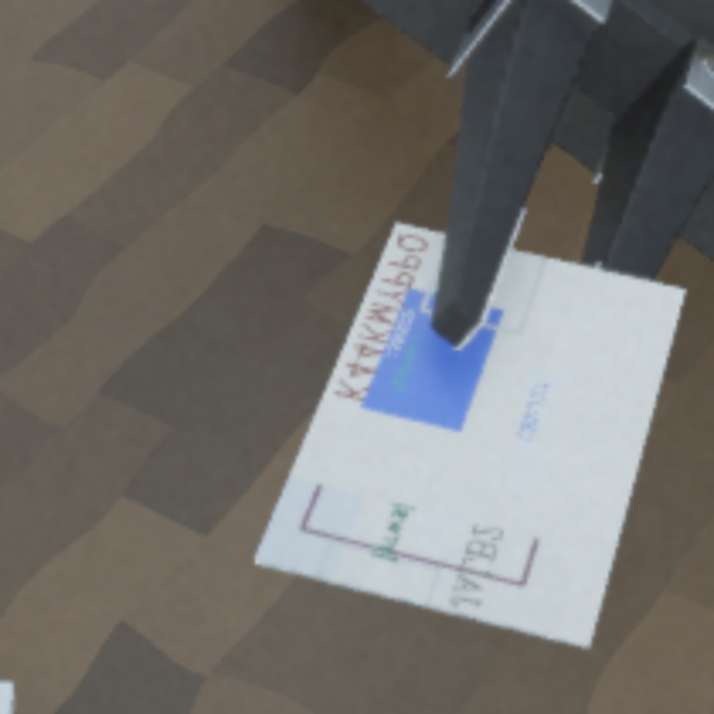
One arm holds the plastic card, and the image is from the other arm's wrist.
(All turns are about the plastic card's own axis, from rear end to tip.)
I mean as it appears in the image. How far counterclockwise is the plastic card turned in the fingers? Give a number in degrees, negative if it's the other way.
+27
